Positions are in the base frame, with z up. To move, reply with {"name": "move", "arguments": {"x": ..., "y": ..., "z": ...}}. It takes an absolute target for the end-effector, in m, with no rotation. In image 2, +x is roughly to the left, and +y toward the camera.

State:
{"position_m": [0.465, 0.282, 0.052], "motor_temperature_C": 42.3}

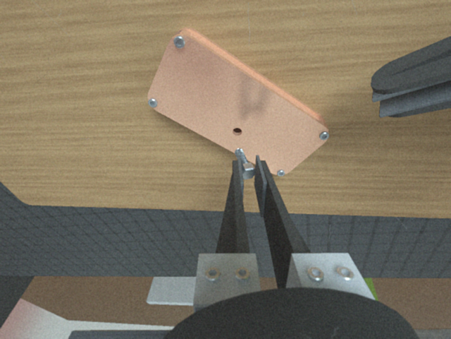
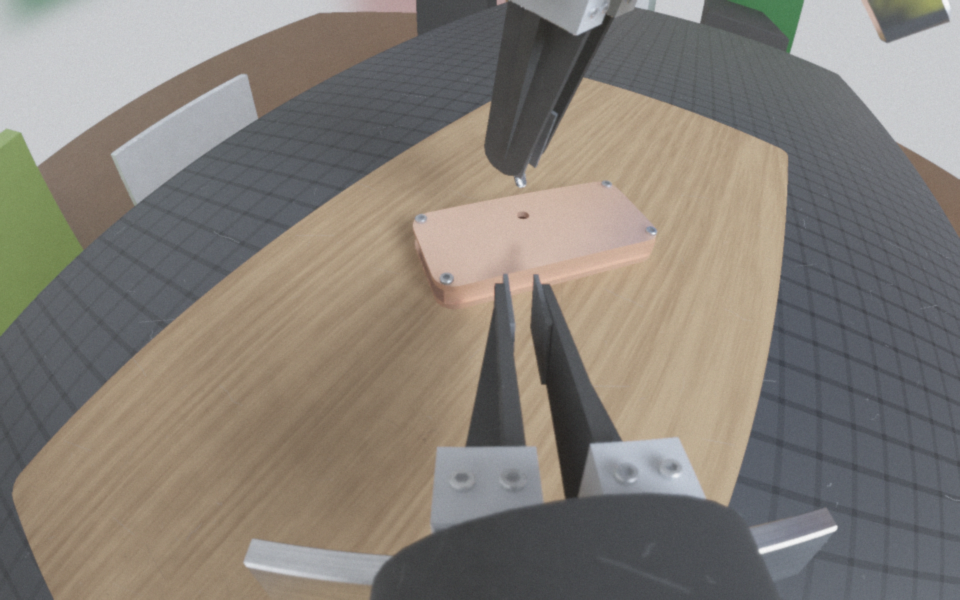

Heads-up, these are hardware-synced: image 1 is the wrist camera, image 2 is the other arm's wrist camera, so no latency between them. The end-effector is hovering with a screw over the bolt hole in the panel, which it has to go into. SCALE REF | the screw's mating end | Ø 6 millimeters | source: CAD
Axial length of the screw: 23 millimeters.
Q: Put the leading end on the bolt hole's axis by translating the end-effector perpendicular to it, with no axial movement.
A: {"name": "move", "arguments": {"x": 0.463, "y": 0.281, "z": 0.052}}
